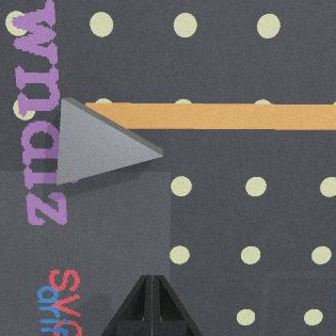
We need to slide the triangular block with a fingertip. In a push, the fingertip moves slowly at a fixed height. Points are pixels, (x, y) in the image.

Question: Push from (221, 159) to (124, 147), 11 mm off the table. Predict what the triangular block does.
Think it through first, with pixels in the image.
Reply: In the image, it goes mostly left.
The center of mass is at (97, 144).
The push's line passes through the center of mass.
Pushing left, through the center of mass, slides it with almost no turn.
Answer: It slides along with almost no turn.
